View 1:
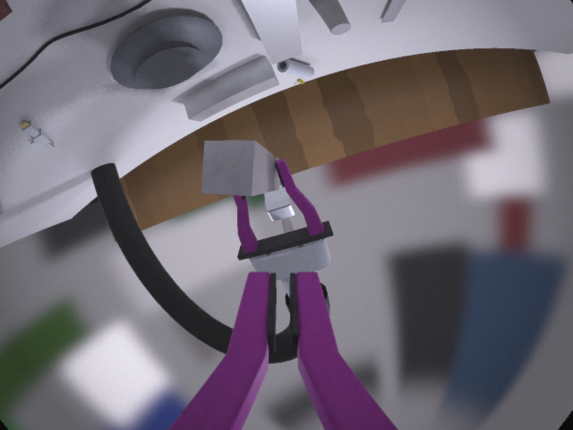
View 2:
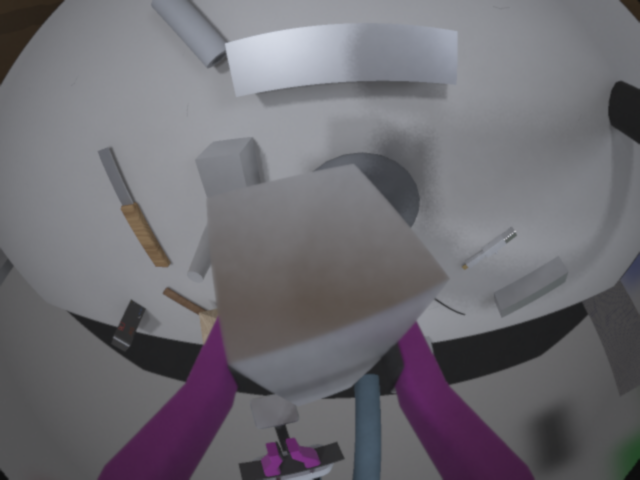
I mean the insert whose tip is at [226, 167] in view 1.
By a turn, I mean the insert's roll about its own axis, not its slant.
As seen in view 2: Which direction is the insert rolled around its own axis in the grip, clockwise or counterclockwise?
Counterclockwise
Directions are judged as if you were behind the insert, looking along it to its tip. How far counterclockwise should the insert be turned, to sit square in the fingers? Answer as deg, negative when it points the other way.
-21
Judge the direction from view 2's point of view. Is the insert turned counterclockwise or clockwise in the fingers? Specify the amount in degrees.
21 deg counterclockwise
